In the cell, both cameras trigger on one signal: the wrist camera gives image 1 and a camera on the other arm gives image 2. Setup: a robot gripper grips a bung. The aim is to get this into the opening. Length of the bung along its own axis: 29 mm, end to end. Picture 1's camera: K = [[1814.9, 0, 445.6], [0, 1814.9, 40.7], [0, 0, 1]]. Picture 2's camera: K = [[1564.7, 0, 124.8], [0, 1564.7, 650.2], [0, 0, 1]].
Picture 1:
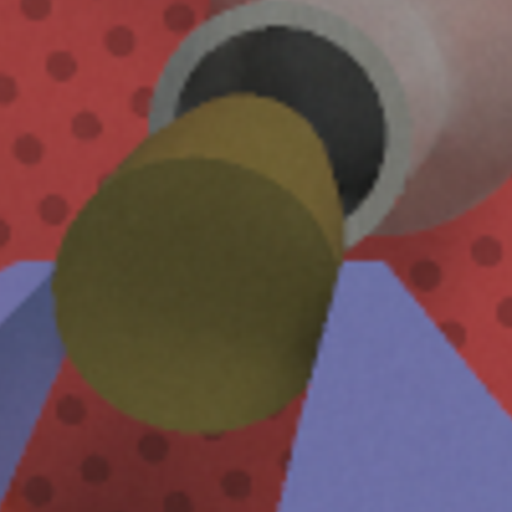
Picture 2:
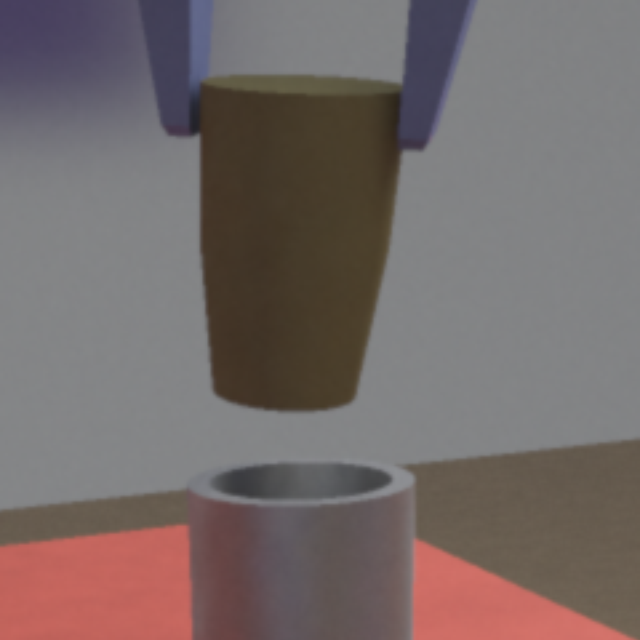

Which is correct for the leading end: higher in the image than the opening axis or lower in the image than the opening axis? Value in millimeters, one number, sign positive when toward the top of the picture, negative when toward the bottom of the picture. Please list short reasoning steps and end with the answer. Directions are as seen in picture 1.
Leading end at [244, 179], opening at [279, 134]
Gap along the axis ≈ 9.6 mm
Pushed straight in, it lands at [267, 161]
Its miss has a component of 27.3 px toward the bottom of the picture
Scale that way ≈ 11.2 px/mm
Offset = 27.3 / 11.2 = 2.4 mm
Answer: -2.4
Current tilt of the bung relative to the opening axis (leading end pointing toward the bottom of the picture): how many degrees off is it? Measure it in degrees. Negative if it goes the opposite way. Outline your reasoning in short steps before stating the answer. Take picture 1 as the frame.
Leading end at [244, 179]
20 mm back along its center line: [214, 253]
If it were straight, that would be at [186, 226]
The difference has a component of 26.9 px toward the bottom of the picture
At about 13.61 px/mm, that's 26.9 / 13.61 = 2.0 mm
Its rear end leans asin(2.0 / 20) = 6° that way, so its leading end points toward the top of the picture
Answer: -6
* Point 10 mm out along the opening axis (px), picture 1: [256, 151]
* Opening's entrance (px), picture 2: [300, 480]
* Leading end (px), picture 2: [283, 391]
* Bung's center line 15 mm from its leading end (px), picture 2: [294, 241]
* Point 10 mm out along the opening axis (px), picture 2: [298, 384]
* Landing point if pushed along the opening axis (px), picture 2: [285, 485]
